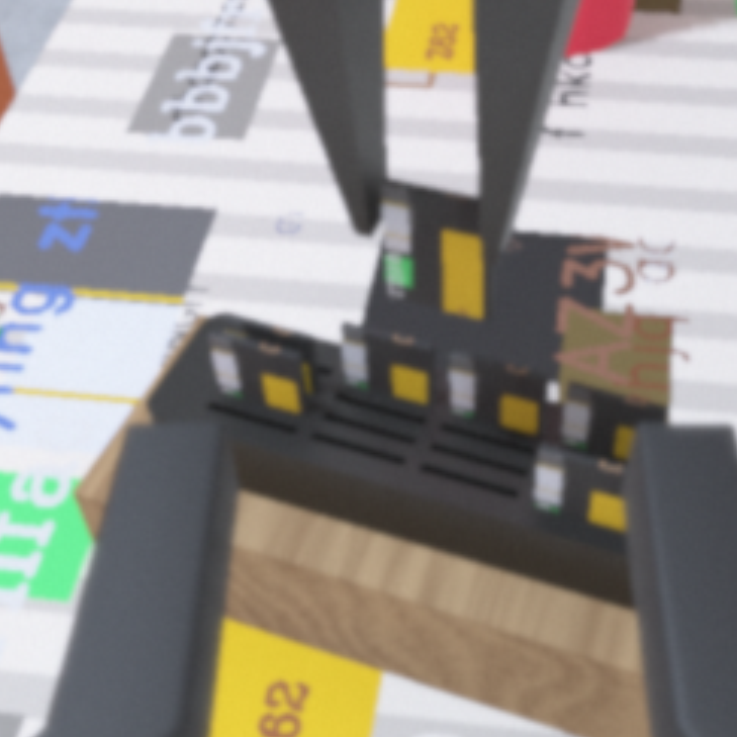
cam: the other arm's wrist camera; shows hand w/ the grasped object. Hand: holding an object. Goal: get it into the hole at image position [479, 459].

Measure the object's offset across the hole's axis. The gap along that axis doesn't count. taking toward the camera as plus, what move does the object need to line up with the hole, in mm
+11 mm

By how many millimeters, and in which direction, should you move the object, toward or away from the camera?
11 mm toward the camera

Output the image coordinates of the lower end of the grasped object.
[440, 306]

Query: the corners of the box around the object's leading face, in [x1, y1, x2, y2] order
[388, 291, 493, 321]

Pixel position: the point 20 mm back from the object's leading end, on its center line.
[438, 236]

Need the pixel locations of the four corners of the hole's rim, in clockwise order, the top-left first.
[433, 441], [529, 468], [525, 476], [430, 449]

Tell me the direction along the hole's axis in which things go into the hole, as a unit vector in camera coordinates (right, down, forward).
[0.03, 0.63, 0.78]

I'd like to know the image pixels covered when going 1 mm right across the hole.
4.1

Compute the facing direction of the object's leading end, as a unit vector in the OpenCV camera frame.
[0.03, 0.63, 0.78]

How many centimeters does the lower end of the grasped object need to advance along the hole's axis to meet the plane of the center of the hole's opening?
4.0 cm

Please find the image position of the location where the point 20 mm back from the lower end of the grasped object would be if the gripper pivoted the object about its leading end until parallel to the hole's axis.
[438, 236]

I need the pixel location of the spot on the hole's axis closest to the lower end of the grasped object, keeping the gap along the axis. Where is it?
[480, 341]

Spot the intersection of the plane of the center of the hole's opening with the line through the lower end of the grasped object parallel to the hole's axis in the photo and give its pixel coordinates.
[443, 425]
